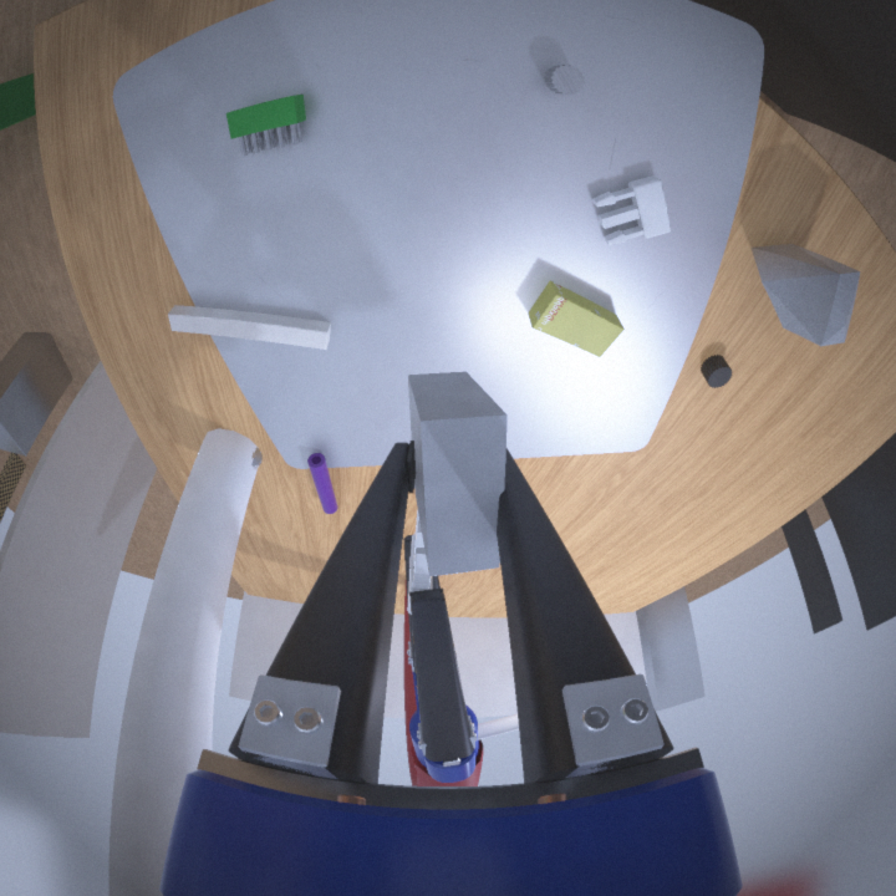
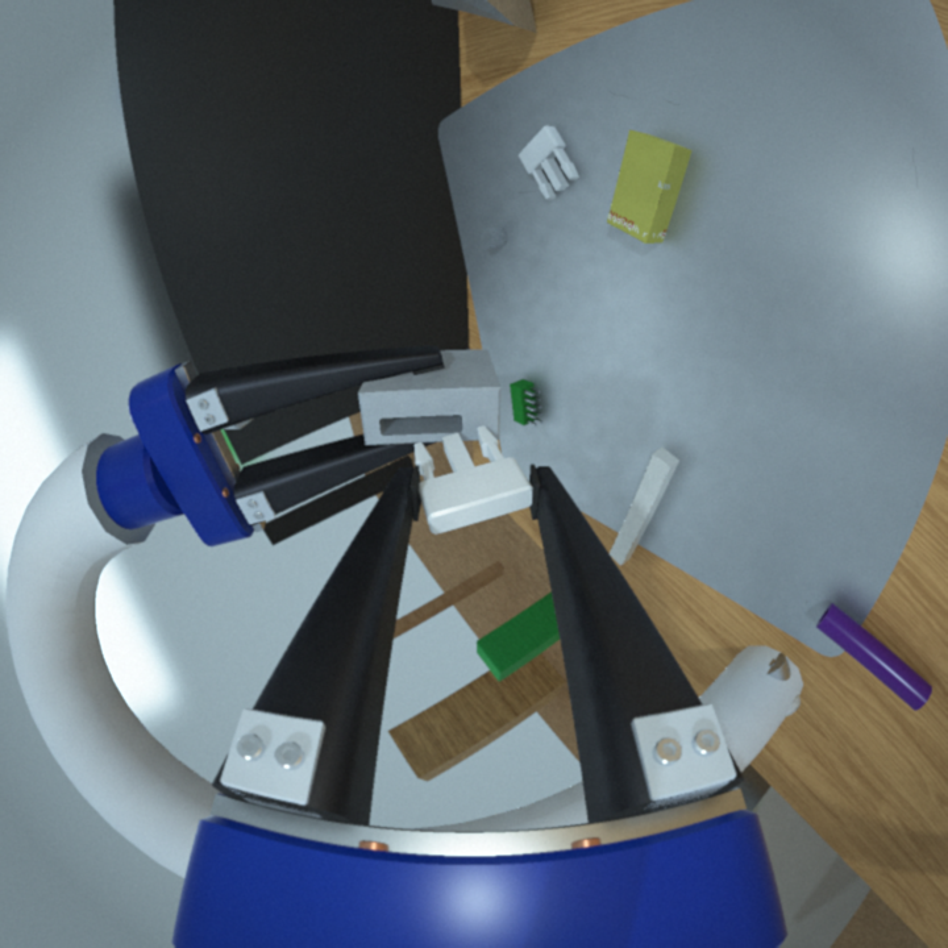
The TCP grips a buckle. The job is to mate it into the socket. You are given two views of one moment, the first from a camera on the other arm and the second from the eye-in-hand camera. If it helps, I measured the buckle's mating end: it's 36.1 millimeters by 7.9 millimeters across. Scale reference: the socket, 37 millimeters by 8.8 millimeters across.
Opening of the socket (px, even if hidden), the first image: (444, 534)
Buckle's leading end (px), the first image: (425, 526)
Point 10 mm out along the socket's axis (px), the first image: (445, 553)
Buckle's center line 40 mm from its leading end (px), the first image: (419, 577)
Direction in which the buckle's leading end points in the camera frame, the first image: [0.12, -0.81, -0.57]
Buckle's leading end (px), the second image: (451, 441)
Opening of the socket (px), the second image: (420, 425)
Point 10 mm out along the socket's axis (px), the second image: (419, 435)
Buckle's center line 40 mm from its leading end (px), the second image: (478, 500)
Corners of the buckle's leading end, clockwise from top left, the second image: (414, 444), (485, 425), (486, 439), (417, 458)
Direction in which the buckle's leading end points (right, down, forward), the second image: [-0.29, -0.61, 0.74]
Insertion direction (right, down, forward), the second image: [-0.07, -0.55, 0.84]
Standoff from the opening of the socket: 4.0 mm
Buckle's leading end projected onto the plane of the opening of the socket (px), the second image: (450, 437)
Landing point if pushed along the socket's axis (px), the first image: (425, 519)

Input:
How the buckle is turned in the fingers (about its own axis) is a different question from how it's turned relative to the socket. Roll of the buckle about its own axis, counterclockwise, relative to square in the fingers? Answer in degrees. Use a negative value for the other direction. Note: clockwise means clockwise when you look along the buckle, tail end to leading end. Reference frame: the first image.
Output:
6

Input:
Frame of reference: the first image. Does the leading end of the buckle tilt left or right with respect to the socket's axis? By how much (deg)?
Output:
Right, 7°

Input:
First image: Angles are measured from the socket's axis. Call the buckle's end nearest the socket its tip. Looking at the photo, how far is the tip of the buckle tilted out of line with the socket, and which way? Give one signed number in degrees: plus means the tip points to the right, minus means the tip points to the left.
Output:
7°

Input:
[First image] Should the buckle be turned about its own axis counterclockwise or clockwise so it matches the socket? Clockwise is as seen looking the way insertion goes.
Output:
Clockwise

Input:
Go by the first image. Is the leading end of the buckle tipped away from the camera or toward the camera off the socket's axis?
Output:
Toward

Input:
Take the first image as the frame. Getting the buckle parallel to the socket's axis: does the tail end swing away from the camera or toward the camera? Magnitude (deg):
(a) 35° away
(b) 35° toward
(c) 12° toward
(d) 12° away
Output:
c

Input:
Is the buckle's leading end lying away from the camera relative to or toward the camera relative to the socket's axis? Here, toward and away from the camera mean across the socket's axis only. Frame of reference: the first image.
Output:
Away

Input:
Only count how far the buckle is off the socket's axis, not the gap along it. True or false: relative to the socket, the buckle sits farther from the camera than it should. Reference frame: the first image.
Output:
True

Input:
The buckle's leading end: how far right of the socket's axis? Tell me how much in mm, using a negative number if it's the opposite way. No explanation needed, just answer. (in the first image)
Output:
-8.0

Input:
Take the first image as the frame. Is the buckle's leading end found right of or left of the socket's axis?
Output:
Left

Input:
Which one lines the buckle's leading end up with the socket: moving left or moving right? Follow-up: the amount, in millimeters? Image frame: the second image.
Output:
Left, 13.6 mm
